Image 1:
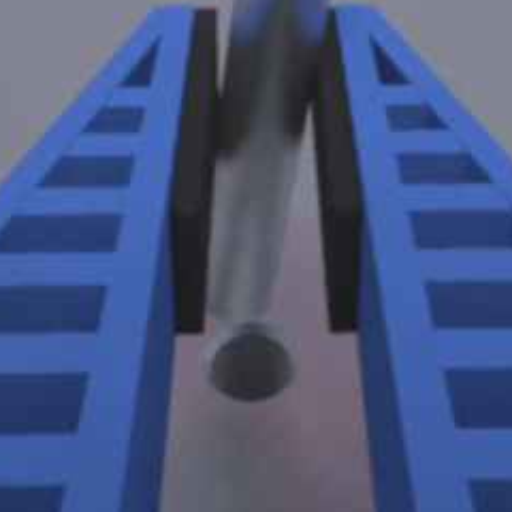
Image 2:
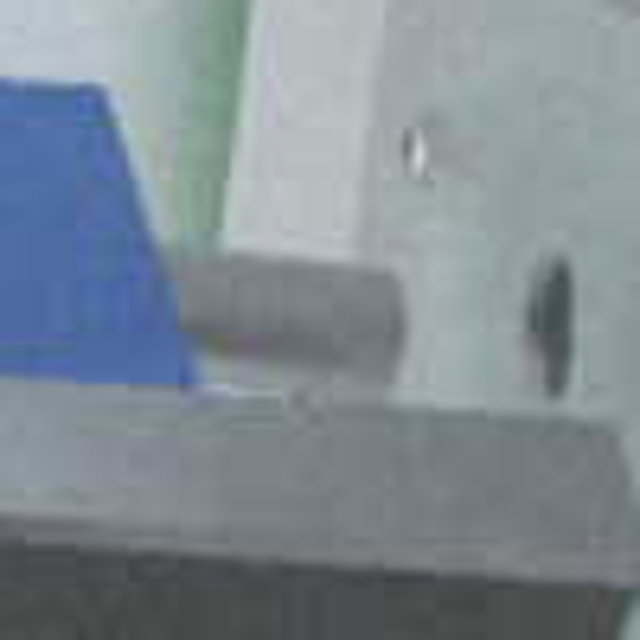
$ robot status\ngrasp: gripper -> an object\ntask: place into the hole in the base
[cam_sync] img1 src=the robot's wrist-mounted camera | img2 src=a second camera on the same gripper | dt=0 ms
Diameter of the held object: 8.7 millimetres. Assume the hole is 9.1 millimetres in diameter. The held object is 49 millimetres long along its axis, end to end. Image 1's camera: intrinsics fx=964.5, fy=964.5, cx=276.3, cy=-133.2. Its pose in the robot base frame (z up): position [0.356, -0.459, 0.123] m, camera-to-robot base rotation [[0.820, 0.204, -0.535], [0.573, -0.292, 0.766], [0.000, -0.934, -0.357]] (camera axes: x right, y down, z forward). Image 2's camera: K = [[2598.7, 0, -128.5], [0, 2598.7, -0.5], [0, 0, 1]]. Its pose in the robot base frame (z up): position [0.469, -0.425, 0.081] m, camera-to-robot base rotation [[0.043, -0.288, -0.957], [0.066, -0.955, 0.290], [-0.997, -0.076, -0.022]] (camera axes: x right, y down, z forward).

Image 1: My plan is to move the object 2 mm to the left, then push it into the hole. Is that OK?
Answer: No. That move goes the wrong way. Swing the object's rear end 8° to the left and 5° away from the viewer, pivoting on its tip. Move the object 2 mm to the right. Then push it straight in.

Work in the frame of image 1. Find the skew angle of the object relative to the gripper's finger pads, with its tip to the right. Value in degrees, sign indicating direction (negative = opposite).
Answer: -8
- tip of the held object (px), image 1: x=233, y=288
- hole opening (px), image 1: x=251, y=360
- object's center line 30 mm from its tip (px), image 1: x=270, y=63
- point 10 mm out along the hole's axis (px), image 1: x=250, y=291
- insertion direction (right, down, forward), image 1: [0.00, 0.93, 0.36]
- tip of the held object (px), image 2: x=379, y=336
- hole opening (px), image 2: x=548, y=328
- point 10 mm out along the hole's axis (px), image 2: x=392, y=316
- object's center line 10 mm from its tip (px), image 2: x=230, y=318
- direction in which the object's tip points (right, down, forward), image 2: [0.98, 0.14, 0.17]
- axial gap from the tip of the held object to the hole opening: 10 mm
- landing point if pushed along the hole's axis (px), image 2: x=541, y=348
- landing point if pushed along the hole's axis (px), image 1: x=235, y=360
